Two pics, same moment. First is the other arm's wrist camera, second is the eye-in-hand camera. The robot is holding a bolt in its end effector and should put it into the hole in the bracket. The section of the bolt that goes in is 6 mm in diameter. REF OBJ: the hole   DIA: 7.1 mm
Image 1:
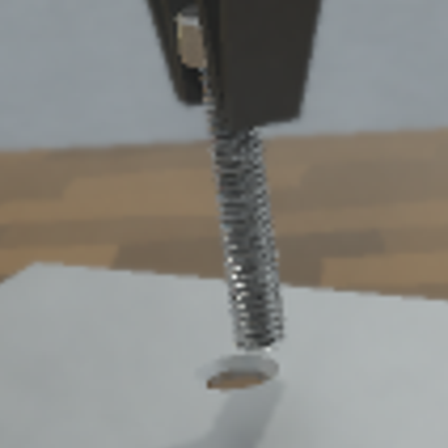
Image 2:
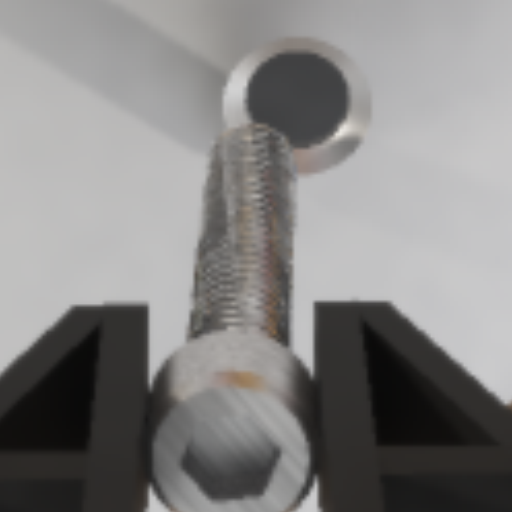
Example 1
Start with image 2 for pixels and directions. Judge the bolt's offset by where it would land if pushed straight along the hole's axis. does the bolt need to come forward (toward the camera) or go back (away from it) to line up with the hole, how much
forward, 2.2 mm

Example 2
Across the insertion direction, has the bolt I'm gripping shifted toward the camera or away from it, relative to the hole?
It has shifted away from the camera.

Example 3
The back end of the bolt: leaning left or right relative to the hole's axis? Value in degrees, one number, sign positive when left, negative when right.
1.3

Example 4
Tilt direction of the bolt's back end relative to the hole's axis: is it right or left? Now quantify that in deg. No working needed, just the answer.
left, 1.3°

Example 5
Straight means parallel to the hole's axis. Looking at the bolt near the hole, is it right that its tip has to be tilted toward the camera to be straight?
Yes

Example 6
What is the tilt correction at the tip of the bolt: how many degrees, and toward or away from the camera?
1.9° toward the camera
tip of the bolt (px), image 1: (261, 342)
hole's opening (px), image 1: (236, 372)
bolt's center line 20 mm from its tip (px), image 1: (240, 175)
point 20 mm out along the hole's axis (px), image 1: (218, 205)
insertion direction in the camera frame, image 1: [0.07, 0.95, 0.29]
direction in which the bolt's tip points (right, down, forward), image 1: [0.09, 0.94, 0.32]
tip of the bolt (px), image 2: (251, 163)
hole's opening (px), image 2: (297, 107)
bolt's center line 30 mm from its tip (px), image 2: (236, 378)
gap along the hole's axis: 4.1 mm
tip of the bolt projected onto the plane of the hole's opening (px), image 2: (251, 137)
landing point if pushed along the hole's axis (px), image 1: (264, 376)
